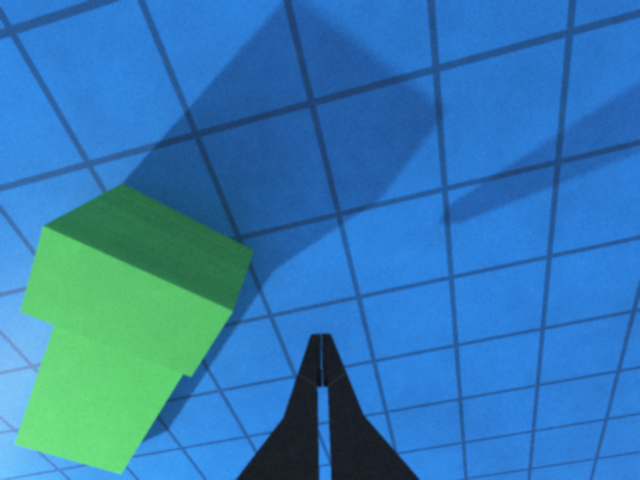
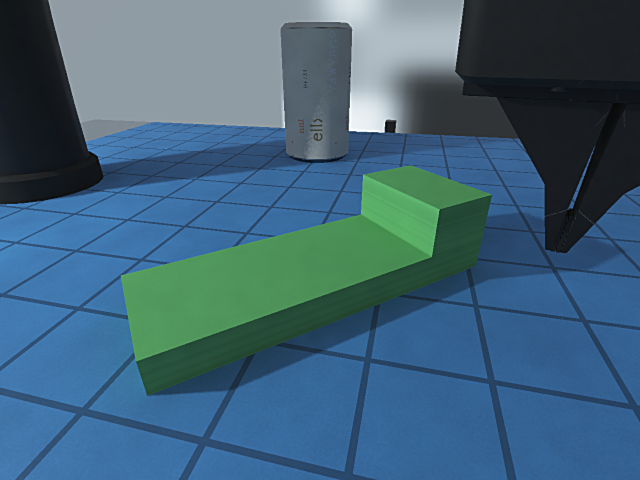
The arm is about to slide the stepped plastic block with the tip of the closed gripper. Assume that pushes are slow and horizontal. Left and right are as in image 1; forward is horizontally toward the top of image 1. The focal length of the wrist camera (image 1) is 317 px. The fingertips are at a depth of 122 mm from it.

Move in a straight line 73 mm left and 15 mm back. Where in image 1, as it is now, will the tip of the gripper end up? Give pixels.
(140, 369)

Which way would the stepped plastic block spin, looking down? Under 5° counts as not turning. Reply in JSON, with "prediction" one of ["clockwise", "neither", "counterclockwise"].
{"prediction": "neither"}
